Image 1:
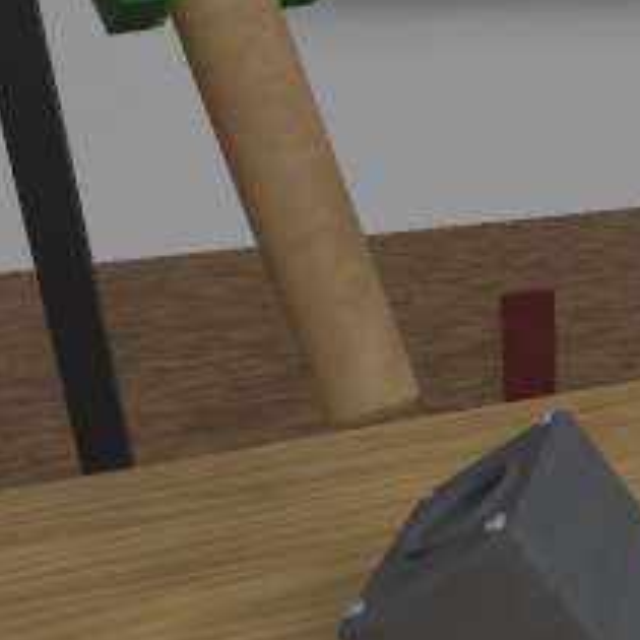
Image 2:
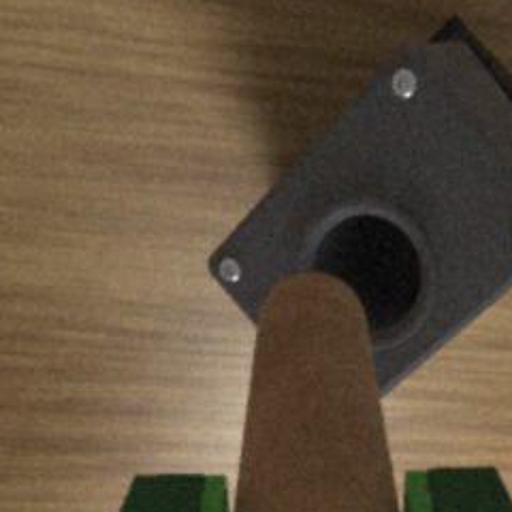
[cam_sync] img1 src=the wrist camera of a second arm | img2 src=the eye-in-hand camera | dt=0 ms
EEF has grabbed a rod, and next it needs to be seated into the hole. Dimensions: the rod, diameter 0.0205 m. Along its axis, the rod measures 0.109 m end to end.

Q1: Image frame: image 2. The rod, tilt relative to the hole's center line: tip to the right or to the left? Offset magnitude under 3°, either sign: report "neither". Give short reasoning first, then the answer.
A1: Tip at [312, 325]
50 mm back along its center line: [314, 426]
If it were straight, that would be at [204, 405]
The difference has a component of 103.0 px to the right
At about 6.33 px/mm, that's 103.0 / 6.33 = 16.3 mm
Its back end leans asin(16.3 / 50) = 19° that way, so its tip points to the left
Answer: Left
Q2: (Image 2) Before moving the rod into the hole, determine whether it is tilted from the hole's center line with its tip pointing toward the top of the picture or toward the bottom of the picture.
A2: Up
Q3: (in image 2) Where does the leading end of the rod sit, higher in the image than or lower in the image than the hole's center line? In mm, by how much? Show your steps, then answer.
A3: Tip at [312, 325], hole at [363, 276]
Gap along the axis ≈ 26.2 mm
Pushed straight in, it lands at [351, 296]
Its miss has a component of 20.2 px toward the bottom of the picture
Scale that way ≈ 4.94 px/mm
Offset = 20.2 / 4.94 = 4.1 mm
Answer: Lower, 4.1 mm
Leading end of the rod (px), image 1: [375, 415]
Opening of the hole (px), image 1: [455, 504]
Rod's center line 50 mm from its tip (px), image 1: [287, 176]
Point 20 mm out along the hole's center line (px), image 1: [397, 432]
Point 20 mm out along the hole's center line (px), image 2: [334, 297]
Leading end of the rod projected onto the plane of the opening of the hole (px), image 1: [454, 511]
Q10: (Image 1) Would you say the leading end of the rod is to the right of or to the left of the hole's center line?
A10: Left
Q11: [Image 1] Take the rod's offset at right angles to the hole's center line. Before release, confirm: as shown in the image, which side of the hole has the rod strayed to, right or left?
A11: Left
